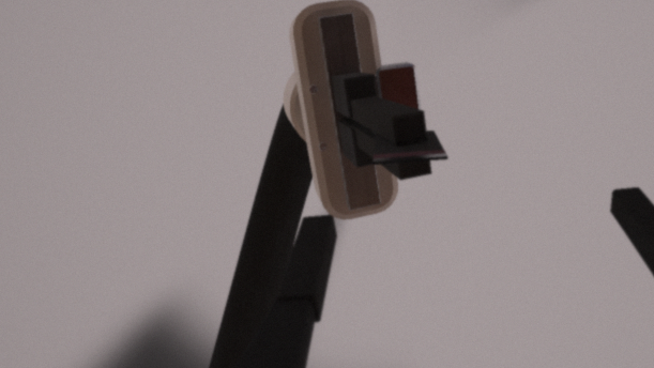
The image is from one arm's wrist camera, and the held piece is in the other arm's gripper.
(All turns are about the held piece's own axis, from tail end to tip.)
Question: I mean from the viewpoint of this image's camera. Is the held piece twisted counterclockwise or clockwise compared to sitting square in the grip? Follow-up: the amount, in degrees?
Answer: 4° clockwise
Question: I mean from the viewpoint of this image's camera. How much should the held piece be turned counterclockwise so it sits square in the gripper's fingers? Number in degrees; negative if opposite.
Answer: 4
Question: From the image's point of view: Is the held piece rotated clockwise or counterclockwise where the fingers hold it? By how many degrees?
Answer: 4° clockwise
